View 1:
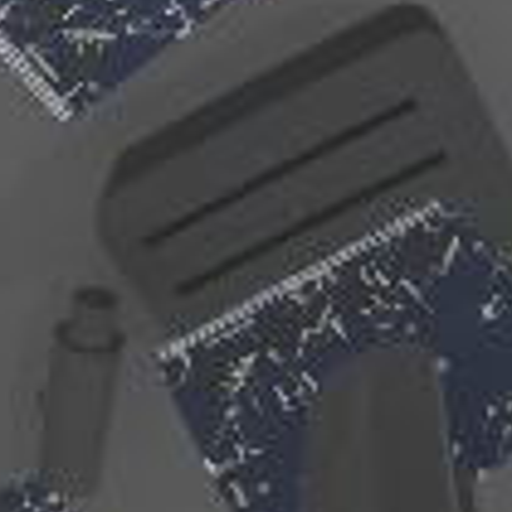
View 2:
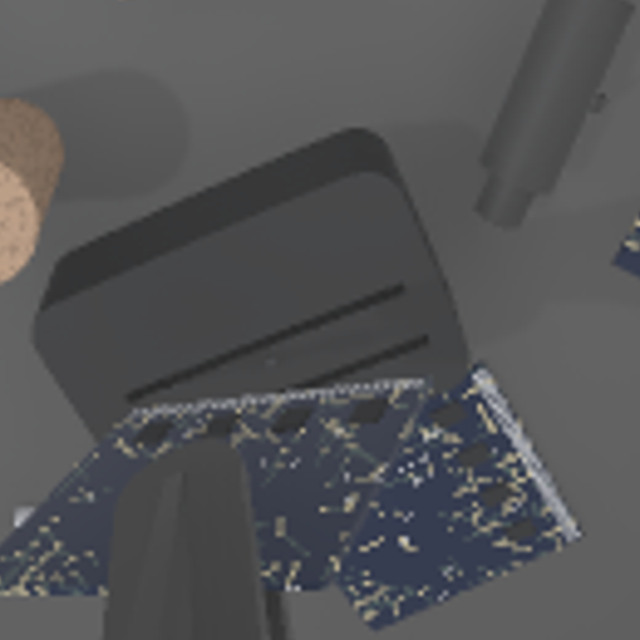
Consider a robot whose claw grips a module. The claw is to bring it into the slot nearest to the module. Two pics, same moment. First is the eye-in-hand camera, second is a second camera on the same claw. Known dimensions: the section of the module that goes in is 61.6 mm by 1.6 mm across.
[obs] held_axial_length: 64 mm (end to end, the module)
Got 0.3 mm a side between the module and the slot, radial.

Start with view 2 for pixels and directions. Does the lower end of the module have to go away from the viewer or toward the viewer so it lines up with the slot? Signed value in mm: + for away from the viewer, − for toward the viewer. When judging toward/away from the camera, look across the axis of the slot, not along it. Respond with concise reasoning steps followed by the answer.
View 2: leading end at [274, 397], slot at [262, 344]
View 1: leading end at [297, 276], slot at [306, 225]
Let g be the gap along the axis, d the offset away from view 2's camera, and s the offset to the right in view 2
s ≈ 2.4 mm
In view 2 it looks 9.8 mm out along the axis: 0.49 g + 0.87 d - 0.01 s = 9.8
In view 1 it looks 9.3 mm out along the axis: 0.41 g - 0.91 d = 9.3
Solving: g = 21.2 mm, d = -0.7 mm
Answer: 0.7

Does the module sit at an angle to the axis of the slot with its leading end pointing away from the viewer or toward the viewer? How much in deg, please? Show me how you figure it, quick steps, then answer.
Leading end at [274, 397]
10 mm back along its center line: [256, 421]
If it were straight, that would be at [274, 427]
The difference has a component of 4.0 px toward the viewer
At about 4.65 px/mm, that's 4.0 / 4.65 = 0.9 mm
Its tail end leans asin(0.9 / 10) = 5° that way, so its leading end points away from the viewer
Answer: 5 deg away

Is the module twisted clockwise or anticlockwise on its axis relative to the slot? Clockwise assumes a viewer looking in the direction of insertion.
Clockwise

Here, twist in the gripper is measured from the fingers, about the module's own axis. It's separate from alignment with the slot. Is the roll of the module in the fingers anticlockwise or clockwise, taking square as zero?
Clockwise
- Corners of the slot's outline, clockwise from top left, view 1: [175, 289], [440, 152], [445, 161], [181, 297]
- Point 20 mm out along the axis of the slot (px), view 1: [310, 268]
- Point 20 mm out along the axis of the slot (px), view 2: [261, 397]
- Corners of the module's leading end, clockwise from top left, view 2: [137, 409], [426, 376], [428, 385], [139, 416]
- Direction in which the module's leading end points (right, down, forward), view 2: [0.38, -0.50, 0.78]
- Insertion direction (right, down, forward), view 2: [0.04, -0.60, 0.80]
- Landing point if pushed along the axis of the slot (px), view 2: [274, 341]
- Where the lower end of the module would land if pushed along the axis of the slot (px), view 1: [295, 230]

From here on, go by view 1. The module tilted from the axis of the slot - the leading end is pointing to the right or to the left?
Left

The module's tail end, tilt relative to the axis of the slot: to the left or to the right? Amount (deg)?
20 deg right

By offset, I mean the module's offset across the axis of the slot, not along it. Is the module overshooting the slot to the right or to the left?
left

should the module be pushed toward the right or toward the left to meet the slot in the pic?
toward the right
